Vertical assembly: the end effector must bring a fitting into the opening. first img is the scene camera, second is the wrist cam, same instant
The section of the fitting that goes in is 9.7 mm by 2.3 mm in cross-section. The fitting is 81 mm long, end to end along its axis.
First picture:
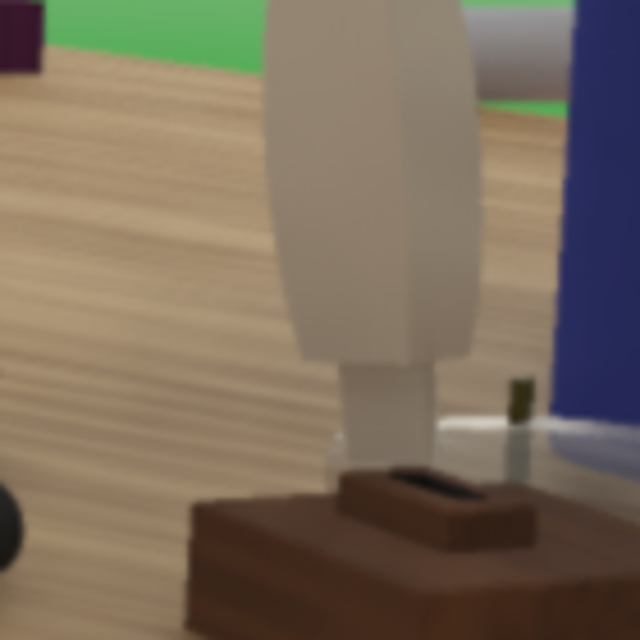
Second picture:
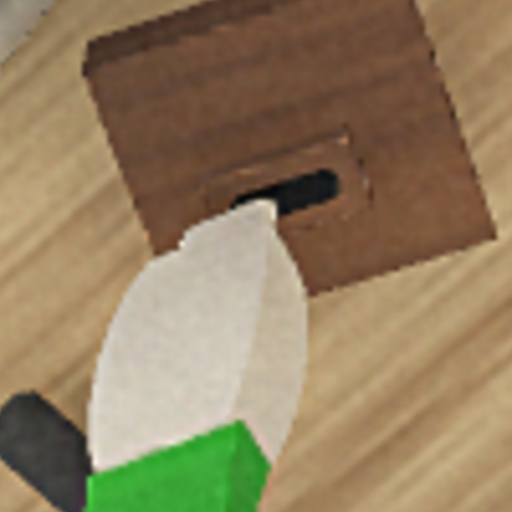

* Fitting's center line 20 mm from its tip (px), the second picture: (206, 339)
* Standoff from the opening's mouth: 0.8 mm
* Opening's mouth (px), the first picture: (437, 486)
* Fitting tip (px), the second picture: (230, 222)

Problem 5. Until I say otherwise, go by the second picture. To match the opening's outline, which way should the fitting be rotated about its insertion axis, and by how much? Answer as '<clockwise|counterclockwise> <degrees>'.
clockwise 8.6

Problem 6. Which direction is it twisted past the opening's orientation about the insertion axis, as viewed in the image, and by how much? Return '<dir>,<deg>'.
counterclockwise,8.6

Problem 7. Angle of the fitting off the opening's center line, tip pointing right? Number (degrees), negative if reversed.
+6.7

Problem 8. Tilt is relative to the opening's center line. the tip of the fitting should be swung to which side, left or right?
left
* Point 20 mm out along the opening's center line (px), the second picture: (294, 292)
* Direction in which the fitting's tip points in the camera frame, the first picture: [0.07, 1.00, -0.01]
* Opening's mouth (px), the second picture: (286, 197)
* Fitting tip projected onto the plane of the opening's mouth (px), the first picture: (392, 471)
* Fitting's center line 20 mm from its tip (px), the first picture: (374, 190)
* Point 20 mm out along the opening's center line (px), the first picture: (453, 215)

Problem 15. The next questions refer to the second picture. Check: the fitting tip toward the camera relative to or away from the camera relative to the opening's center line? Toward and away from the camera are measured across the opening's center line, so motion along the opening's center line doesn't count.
Away

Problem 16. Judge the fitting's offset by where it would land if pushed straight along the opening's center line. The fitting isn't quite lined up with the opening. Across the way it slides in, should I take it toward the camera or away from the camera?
toward
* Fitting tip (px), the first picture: (392, 460)
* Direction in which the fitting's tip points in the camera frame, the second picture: [0.18, -0.33, 0.93]
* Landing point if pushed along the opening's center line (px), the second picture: (230, 219)

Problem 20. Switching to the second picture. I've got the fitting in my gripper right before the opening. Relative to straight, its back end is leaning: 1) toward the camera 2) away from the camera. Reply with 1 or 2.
2

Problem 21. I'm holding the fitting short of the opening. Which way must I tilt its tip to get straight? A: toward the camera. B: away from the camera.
B

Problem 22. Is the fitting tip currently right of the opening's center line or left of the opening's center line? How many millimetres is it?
5.4 mm left

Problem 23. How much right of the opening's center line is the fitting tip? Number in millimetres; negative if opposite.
-5.4

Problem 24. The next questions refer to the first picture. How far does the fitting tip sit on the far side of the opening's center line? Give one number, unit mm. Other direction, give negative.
+4.6
